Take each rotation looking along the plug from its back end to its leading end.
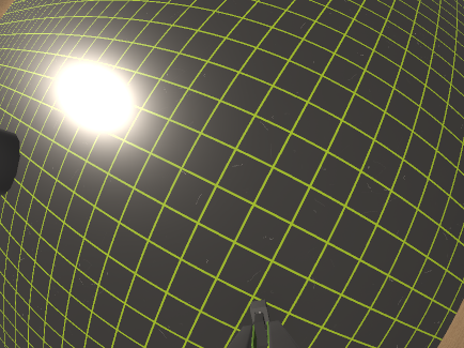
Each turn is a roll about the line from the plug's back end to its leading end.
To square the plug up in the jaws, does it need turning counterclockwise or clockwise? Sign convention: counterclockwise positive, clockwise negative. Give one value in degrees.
0
